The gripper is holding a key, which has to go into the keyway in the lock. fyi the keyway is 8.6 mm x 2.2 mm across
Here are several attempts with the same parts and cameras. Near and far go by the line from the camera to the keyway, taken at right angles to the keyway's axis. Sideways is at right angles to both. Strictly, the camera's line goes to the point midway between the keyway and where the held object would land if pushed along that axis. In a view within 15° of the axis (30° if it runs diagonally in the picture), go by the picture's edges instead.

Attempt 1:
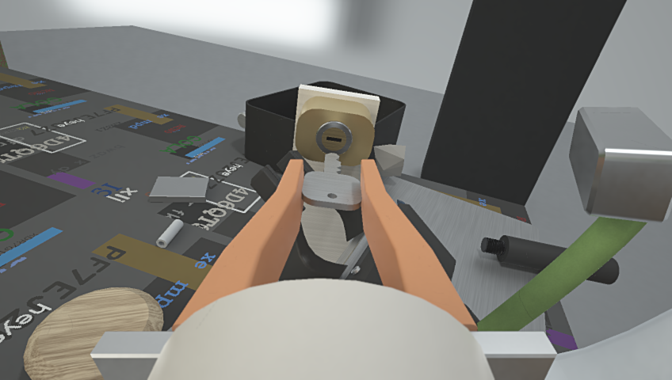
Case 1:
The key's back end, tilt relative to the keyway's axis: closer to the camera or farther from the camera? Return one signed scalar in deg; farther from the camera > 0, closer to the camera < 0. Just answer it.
0
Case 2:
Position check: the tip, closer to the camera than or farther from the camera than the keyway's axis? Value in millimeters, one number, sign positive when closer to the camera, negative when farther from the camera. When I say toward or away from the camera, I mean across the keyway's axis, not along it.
-0.2
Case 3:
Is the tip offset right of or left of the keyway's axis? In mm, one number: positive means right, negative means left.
0.0
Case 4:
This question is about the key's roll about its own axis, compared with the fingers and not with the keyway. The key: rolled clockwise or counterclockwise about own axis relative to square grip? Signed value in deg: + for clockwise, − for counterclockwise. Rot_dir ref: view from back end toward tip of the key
9
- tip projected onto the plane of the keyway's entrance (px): [333, 139]
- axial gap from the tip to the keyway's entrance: 21.0 mm

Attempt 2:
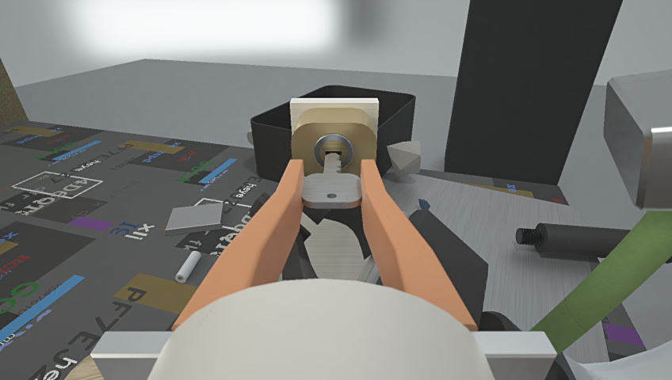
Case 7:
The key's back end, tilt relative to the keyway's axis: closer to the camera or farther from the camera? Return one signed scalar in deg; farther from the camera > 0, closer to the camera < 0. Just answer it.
0
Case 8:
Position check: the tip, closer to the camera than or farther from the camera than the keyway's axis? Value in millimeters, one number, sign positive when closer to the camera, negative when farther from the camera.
0.0
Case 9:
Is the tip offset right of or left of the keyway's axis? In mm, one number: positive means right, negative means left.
0.0
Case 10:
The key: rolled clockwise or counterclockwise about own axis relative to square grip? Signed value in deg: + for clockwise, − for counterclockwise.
0
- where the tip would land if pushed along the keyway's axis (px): [333, 153]
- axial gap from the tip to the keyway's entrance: 2.3 mm

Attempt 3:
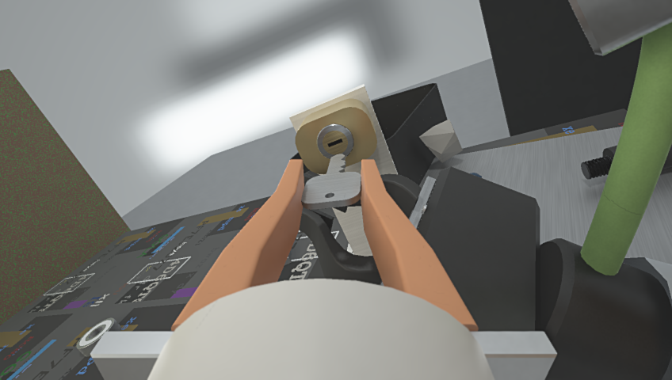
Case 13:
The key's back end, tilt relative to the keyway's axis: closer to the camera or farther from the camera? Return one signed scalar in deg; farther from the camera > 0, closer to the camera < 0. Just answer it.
5
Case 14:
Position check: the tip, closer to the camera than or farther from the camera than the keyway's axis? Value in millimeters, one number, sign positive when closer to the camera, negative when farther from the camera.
-1.1
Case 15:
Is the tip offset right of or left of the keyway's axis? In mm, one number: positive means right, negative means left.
3.4
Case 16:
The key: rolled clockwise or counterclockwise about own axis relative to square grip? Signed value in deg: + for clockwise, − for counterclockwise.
-11
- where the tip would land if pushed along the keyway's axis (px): [340, 145]
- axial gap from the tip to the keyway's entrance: 17.1 mm

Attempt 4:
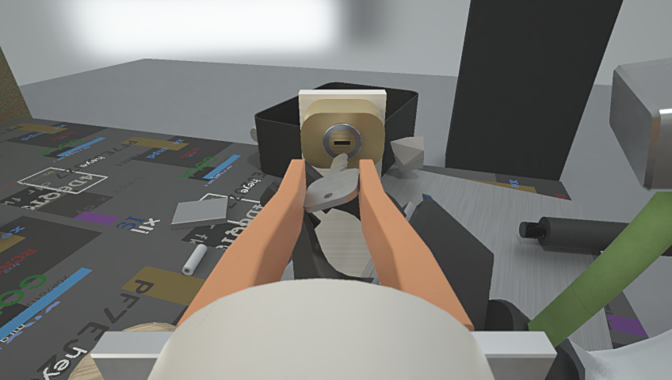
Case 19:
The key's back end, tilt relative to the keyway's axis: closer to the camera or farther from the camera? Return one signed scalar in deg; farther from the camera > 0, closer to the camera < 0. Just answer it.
-1
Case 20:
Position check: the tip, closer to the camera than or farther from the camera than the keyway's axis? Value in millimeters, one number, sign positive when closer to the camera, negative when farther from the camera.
-3.9
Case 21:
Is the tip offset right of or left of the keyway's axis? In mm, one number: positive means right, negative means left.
0.0
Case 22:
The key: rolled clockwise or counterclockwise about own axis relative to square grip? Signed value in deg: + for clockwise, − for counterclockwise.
-23
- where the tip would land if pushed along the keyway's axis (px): [342, 149]
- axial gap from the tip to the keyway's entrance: 7.5 mm

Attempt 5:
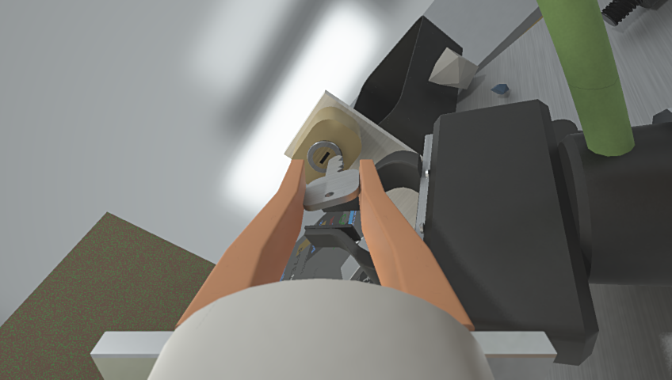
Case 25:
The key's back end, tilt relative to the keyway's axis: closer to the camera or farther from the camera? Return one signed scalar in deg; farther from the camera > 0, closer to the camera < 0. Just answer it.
-2
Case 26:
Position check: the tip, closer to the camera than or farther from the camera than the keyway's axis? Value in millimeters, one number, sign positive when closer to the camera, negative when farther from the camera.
11.3
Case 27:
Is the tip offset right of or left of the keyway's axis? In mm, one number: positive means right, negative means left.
6.9
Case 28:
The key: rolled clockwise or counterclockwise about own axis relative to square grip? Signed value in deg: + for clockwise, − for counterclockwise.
-19
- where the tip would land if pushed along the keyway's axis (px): [338, 141]
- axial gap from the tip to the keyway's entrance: 22.9 mm

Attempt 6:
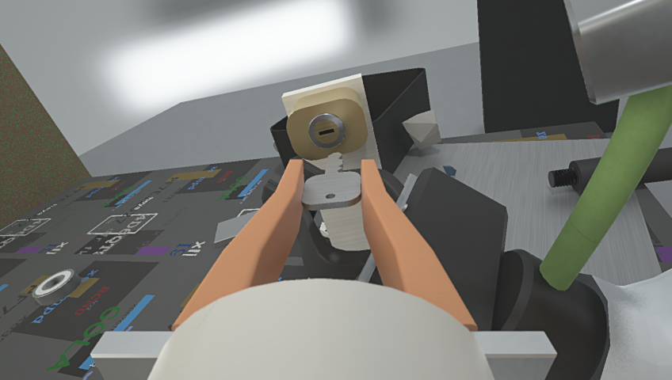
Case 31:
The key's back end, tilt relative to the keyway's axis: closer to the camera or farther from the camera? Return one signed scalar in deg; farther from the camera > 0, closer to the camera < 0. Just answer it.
1
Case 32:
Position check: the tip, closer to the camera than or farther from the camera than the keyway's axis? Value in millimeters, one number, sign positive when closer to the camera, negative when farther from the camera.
-3.8
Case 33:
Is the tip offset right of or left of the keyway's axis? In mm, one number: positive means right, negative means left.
6.4
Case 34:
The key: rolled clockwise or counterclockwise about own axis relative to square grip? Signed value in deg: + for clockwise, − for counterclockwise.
-9
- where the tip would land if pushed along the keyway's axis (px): [337, 139]
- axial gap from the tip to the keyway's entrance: 20.6 mm

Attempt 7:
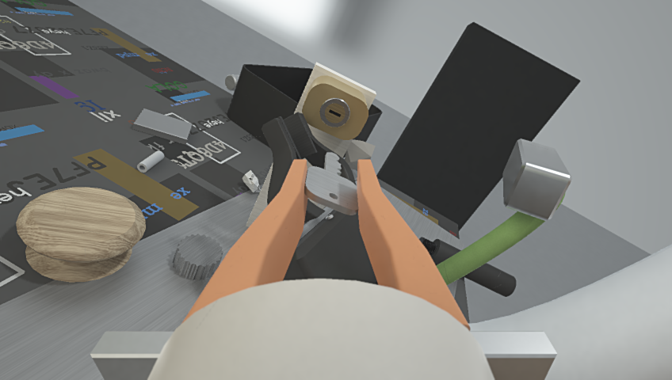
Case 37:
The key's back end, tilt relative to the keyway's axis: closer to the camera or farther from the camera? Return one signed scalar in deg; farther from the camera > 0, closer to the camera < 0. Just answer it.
0
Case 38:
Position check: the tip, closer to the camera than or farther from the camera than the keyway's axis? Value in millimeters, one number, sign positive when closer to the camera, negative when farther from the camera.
0.1
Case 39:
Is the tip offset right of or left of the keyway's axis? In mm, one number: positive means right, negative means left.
0.0
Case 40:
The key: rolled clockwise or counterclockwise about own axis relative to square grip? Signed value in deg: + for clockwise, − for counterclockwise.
26
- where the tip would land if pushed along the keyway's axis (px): [334, 113]
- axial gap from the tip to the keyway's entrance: 69.9 mm

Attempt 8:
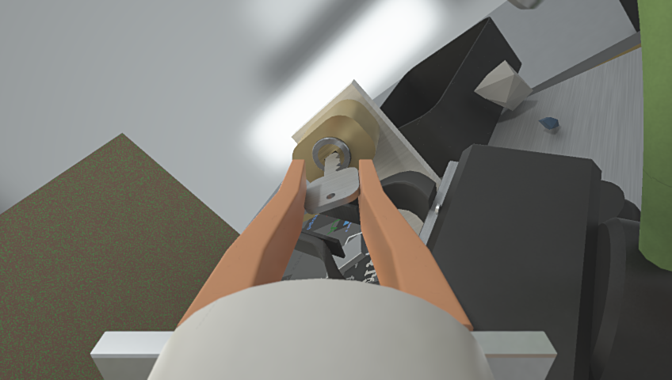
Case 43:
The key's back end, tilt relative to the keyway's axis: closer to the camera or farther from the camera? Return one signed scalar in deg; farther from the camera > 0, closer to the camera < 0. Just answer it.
-6
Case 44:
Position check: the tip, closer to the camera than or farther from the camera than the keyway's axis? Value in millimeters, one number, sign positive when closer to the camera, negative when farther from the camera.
2.2
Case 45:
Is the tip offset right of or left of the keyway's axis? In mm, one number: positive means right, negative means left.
0.8
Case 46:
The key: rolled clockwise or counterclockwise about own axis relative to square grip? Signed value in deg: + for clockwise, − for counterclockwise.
-23
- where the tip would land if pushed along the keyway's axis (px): [334, 153]
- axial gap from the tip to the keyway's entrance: 1.2 mm
